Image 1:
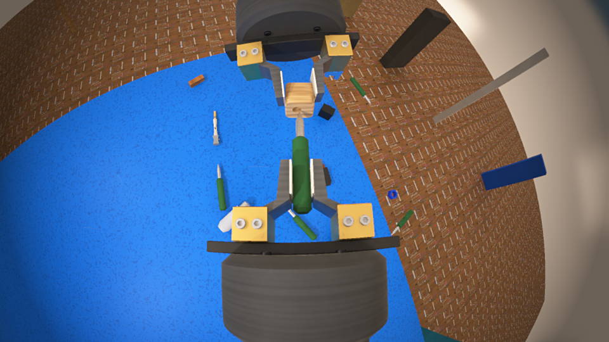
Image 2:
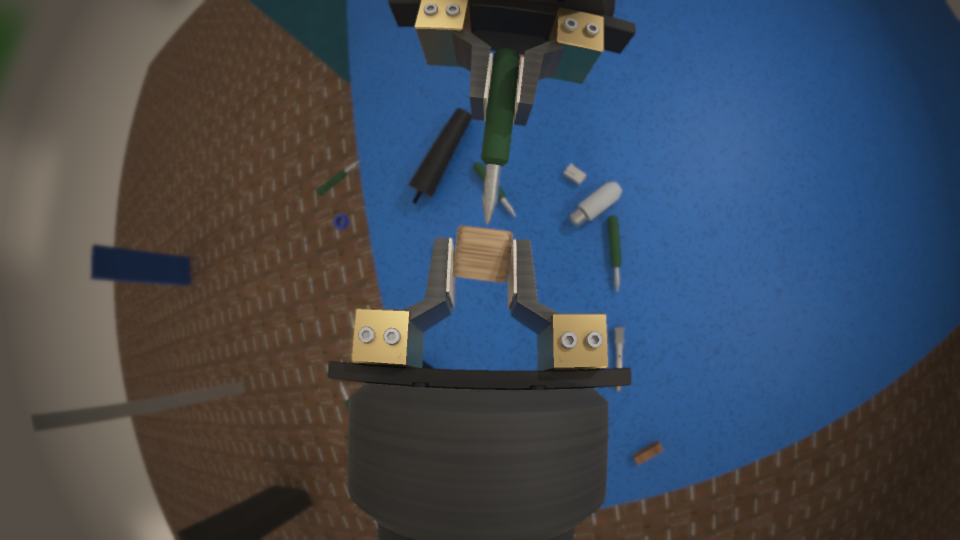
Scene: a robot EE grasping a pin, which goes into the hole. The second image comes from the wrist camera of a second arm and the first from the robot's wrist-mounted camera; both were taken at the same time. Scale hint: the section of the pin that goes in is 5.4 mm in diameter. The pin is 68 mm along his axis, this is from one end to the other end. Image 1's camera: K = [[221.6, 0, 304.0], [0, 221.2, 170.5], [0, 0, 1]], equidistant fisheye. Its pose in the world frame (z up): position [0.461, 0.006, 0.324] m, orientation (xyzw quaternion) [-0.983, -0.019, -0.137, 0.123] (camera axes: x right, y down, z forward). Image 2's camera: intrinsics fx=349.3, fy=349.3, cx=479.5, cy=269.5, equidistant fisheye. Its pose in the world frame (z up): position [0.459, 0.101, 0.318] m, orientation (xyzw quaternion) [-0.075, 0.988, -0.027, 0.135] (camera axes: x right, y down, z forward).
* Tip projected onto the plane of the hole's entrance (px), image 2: x=486, y=229
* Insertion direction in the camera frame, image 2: [-0.12, 0.99, 0.08]
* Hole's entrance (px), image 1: x=296, y=109
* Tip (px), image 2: x=487, y=224
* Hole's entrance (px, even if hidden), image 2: x=491, y=229

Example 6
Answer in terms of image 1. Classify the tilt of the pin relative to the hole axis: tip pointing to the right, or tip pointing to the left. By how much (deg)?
Left, 0.4 degrees
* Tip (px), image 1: x=299, y=111
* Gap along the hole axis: 1.9 mm
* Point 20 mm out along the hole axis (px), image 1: x=297, y=135
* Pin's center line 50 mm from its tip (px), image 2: x=502, y=93

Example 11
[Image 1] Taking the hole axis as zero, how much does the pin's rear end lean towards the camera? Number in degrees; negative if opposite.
4.0
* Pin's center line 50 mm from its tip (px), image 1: x=301, y=181
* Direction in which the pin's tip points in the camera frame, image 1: [-0.04, -0.91, 0.42]
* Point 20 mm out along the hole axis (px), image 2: x=497, y=176
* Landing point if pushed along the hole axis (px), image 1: x=299, y=109
